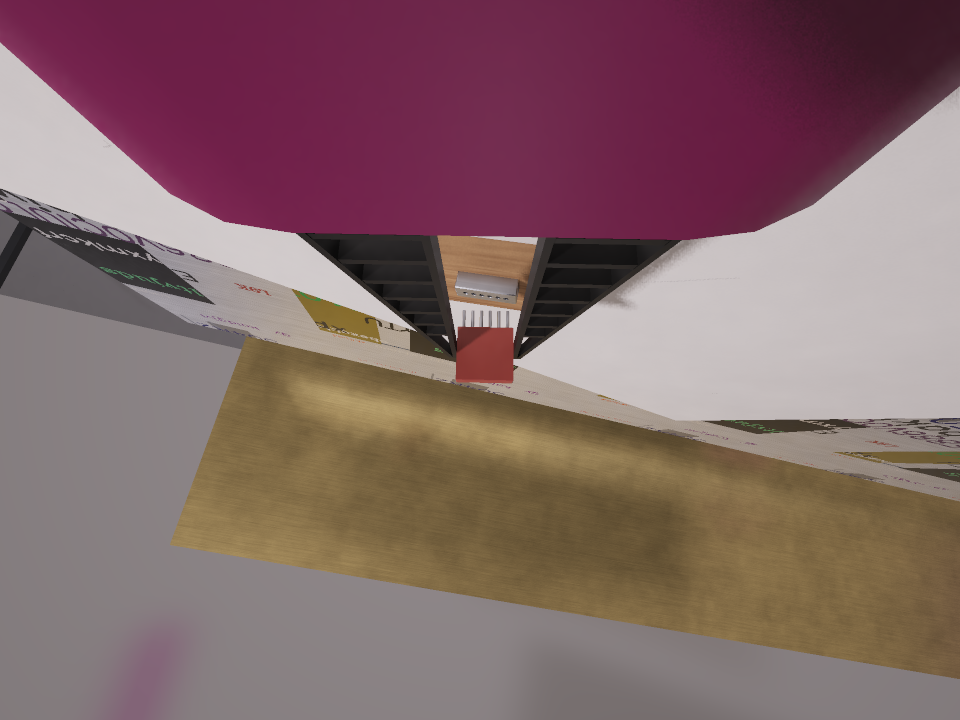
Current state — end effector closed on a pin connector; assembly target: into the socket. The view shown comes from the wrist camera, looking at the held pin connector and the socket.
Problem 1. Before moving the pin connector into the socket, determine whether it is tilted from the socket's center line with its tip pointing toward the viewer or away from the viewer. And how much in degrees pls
1 degree away
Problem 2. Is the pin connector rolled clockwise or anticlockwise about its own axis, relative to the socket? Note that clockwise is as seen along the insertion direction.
Clockwise
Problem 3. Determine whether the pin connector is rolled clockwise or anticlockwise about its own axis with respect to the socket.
Clockwise
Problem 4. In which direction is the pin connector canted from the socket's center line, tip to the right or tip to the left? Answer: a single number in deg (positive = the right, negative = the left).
-10
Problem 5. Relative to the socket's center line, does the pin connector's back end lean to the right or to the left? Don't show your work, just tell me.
Right
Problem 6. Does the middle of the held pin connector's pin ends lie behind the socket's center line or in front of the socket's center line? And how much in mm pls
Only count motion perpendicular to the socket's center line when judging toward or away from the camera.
6.7 mm in front
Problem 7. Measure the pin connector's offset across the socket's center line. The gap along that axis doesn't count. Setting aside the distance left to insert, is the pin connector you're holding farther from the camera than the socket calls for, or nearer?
Nearer
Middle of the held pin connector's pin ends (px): (485, 311)
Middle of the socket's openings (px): (485, 296)
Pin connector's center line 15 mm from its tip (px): (485, 346)
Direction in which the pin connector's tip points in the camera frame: [0.02, -0.96, 0.27]
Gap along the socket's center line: 9.3 mm
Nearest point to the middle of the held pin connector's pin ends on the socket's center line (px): (481, 316)
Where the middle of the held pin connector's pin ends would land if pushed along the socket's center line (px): (490, 290)
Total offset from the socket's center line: 6.8 mm
